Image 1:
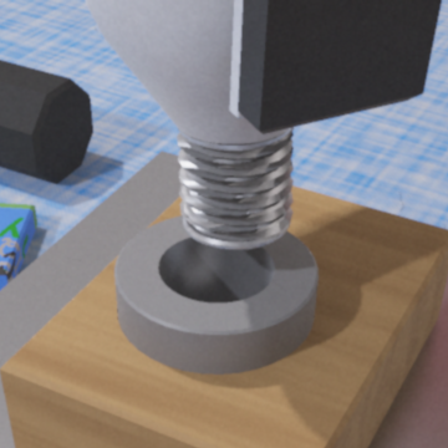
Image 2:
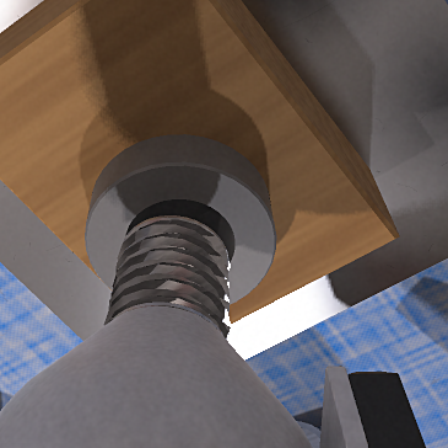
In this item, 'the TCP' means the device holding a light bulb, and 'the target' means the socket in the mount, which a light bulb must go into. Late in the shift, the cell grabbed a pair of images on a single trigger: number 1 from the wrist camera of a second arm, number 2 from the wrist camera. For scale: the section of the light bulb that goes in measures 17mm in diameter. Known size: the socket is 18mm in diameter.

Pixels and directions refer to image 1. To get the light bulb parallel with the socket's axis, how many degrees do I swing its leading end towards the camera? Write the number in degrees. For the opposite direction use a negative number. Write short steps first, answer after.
Leading end at (236, 222)
30 mm back along its center line: (233, 22)
If it were straight, that would be at (243, 26)
The difference has a component of 4.3 px further from the camera
At about 3.07 px/mm, that's 4.3 / 3.07 = 1.4 mm
Its back end leans asin(1.4 / 30) = 3° that way, so its leading end points nearer to the camera
So: -3

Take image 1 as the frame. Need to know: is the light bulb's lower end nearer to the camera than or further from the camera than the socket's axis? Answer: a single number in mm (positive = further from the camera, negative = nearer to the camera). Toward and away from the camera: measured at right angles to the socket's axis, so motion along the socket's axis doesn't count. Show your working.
Image 1: leading end at (236, 222), socket at (216, 266)
Image 2: leading end at (174, 256), socket at (180, 244)
Let g be the gap along the axis, d the offset away from image 1's camera, and s the offset to the right in image 1
s ≈ 2.9 mm
In image 1 it looks 6.7 mm out along the axis: 0.81 g + 0.59 d - 0.01 s = 6.7
In image 2 it looks -0.8 mm across the axis (right is positive): -0.89 d + 0.45 s = -0.8
Solving: g = 6.6 mm, d = 2.4 mm
So: 2.4

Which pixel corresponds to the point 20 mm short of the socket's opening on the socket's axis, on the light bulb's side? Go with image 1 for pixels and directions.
(218, 150)

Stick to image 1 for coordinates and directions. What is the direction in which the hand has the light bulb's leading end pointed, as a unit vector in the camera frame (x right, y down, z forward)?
[0.02, 0.77, 0.64]

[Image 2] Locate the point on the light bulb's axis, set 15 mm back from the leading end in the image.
(165, 342)

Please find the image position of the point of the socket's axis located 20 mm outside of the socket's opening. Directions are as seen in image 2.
(179, 351)

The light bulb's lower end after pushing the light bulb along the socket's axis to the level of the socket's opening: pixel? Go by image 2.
(174, 226)

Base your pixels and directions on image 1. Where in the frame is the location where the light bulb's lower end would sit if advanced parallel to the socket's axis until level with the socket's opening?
(235, 258)

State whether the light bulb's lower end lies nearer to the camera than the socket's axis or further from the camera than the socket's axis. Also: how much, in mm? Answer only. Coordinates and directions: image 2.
nearer, 3.7 mm

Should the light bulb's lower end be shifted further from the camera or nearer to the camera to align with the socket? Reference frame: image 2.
further
